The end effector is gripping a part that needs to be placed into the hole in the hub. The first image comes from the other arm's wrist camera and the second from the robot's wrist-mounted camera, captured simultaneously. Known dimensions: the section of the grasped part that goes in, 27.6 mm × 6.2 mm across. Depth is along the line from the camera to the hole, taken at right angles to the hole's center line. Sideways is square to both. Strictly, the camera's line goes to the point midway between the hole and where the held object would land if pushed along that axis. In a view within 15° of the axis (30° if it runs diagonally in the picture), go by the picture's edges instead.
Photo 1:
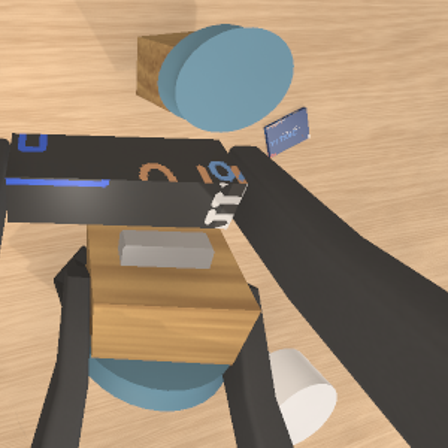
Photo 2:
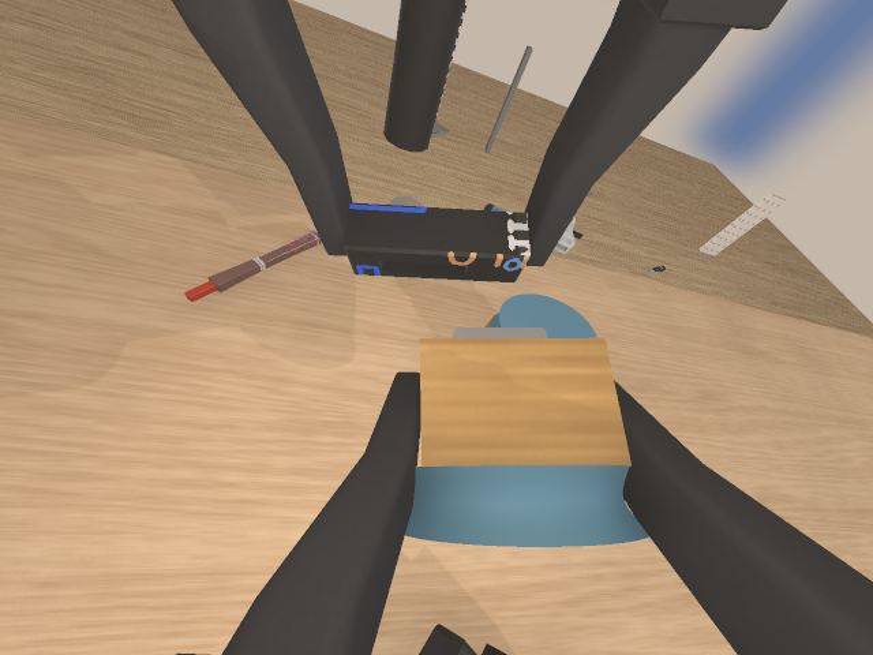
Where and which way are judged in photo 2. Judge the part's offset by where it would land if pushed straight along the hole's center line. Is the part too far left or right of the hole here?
right
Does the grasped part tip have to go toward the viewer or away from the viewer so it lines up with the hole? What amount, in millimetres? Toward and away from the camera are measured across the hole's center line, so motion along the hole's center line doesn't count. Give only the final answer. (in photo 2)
Toward, 4.9 mm
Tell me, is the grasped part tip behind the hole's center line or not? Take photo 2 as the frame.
Yes
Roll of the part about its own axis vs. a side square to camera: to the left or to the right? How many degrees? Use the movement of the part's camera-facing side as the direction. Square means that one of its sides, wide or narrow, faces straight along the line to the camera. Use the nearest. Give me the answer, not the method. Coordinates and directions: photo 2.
Right, 13°
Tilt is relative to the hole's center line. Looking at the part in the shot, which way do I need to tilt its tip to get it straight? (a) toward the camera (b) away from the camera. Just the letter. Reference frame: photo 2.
a
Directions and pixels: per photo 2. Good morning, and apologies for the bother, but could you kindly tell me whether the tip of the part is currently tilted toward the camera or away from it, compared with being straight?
Away
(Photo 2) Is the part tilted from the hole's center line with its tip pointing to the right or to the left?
Left
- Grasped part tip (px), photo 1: (166, 238)
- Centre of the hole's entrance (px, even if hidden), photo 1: (97, 199)
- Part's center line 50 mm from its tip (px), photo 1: (146, 332)
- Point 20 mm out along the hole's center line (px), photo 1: (90, 244)
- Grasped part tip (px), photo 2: (497, 331)
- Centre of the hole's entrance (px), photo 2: (423, 268)
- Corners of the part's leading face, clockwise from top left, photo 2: (456, 327), (543, 327), (537, 335), (454, 335)
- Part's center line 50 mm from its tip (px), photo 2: (516, 520)
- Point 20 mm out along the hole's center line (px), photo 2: (420, 326)
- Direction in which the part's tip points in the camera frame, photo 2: [0.00, -0.90, 0.43]
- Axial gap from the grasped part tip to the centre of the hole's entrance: 19.4 mm
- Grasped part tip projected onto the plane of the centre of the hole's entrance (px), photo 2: (495, 276)
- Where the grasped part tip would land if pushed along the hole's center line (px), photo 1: (180, 195)
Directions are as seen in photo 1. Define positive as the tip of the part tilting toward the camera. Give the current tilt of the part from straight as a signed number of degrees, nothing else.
-4
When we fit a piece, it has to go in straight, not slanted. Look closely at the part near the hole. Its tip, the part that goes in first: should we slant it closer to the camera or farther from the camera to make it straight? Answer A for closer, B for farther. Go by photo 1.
A
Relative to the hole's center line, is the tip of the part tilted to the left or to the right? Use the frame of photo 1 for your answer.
Left
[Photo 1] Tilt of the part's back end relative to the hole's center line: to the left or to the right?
Right
